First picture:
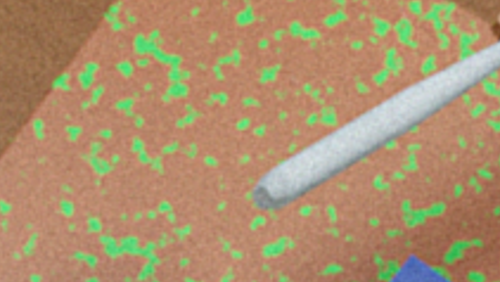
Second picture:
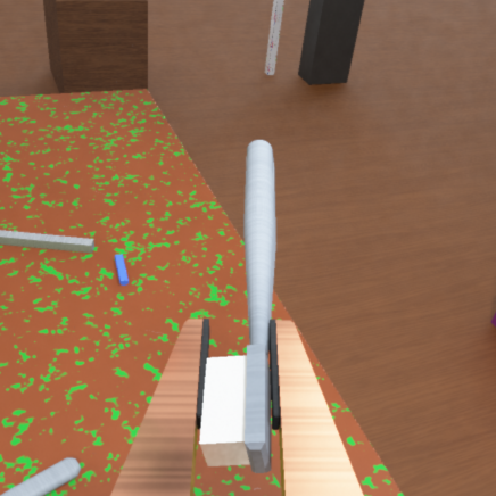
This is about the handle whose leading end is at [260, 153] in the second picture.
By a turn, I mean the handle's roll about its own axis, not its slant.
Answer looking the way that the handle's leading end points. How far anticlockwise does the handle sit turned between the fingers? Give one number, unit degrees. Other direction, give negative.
9
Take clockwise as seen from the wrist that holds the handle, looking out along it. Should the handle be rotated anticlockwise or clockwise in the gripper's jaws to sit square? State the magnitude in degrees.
Clockwise, 9°
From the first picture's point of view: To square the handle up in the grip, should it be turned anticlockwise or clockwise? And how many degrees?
Anticlockwise, 9°
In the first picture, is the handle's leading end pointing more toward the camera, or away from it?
Toward
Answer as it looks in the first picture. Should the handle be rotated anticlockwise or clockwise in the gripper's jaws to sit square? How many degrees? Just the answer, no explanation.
Anticlockwise, 9°
